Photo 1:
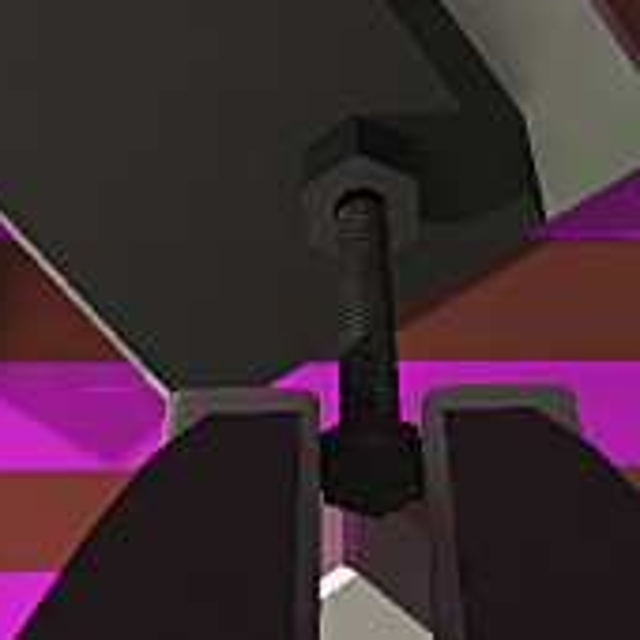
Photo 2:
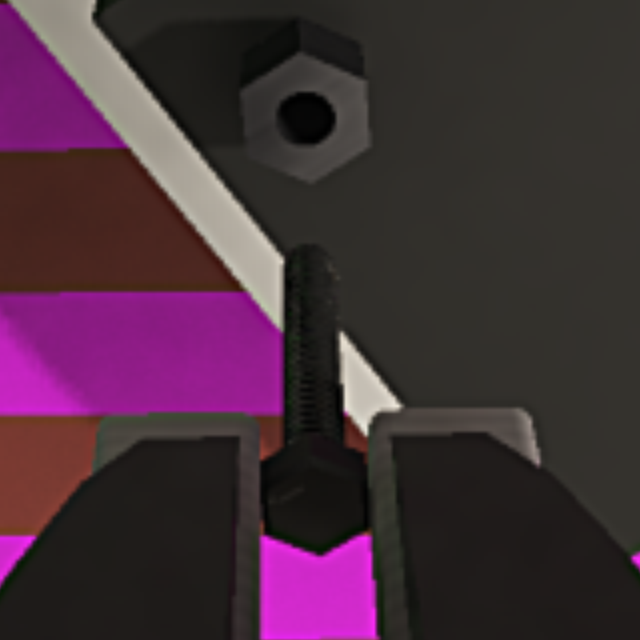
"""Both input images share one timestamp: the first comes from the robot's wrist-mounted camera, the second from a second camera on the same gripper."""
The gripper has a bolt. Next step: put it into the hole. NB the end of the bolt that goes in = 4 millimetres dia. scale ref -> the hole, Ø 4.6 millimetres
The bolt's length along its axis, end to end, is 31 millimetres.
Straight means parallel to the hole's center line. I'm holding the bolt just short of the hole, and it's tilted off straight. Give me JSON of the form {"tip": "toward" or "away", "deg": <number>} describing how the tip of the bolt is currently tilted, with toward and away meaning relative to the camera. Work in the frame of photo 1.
{"tip": "toward", "deg": 2}
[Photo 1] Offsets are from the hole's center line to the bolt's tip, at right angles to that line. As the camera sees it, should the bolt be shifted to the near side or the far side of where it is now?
the far side
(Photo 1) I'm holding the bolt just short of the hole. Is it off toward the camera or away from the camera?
It's off toward the camera.
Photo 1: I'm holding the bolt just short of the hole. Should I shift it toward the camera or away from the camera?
I should shift it away from the camera.
